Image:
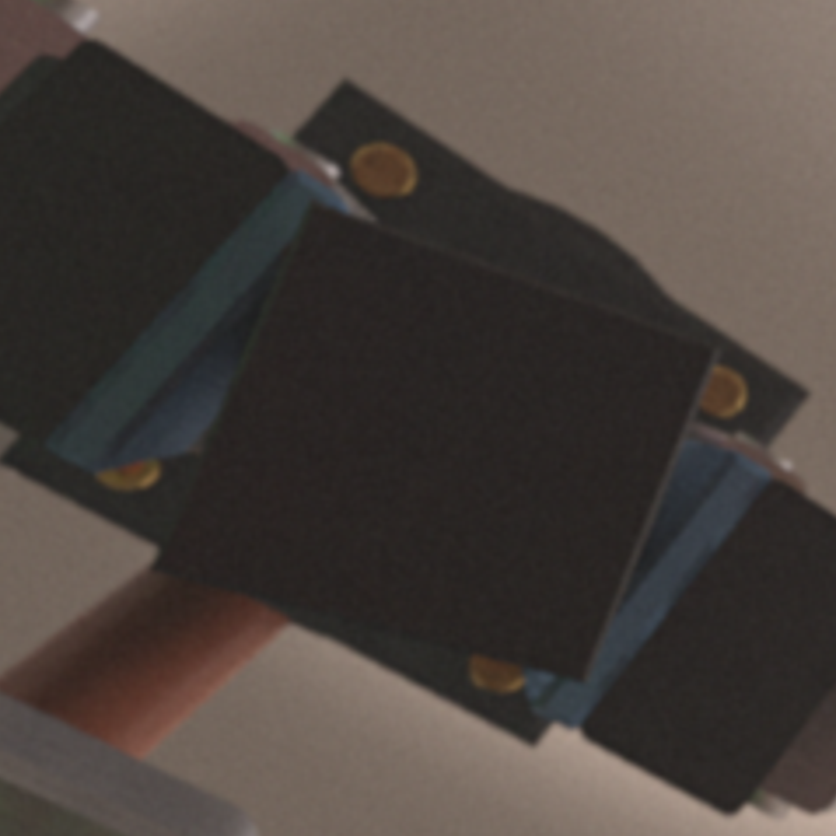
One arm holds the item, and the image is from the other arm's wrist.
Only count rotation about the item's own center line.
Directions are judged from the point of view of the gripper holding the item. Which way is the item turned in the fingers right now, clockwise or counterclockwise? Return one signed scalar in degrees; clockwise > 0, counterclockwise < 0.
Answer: 15

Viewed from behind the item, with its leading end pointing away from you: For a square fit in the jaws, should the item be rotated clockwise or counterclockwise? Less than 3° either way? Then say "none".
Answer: Counterclockwise

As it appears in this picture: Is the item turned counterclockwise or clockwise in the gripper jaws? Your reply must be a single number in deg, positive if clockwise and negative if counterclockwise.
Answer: -15

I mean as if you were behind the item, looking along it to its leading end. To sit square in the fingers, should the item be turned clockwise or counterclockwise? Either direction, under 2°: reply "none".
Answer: Counterclockwise
